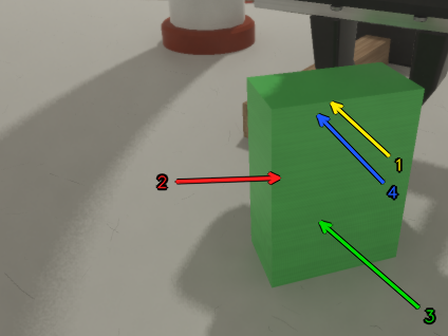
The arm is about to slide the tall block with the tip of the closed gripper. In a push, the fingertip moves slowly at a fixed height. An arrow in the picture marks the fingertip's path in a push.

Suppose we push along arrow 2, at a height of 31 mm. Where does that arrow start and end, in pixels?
From (177, 181) to (278, 177)

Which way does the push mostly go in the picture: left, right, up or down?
right

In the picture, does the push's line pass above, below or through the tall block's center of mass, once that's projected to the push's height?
Above it

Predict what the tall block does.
It slides, and turns clockwise by about 10° (seen from above).
